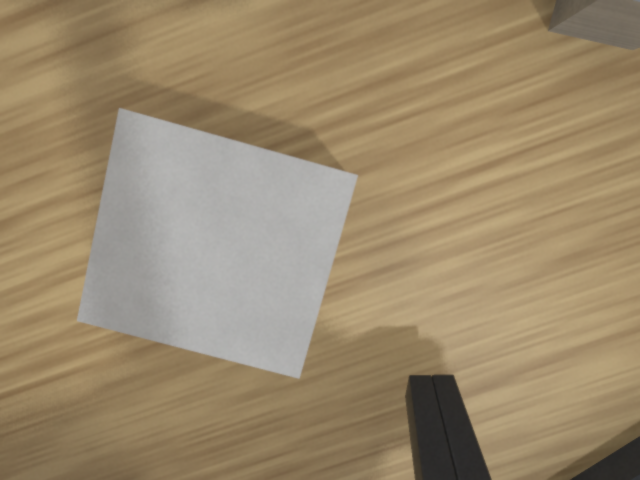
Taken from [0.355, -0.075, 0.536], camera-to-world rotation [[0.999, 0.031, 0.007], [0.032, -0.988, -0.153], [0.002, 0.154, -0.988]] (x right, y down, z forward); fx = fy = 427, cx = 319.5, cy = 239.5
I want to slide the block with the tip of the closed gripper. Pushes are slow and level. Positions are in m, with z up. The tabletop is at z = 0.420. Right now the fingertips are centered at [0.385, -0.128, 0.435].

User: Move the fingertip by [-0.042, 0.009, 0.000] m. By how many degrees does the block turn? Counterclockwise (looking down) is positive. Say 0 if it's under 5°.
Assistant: -18

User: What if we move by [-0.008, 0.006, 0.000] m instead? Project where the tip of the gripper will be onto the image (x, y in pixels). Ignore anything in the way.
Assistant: [398, 363]
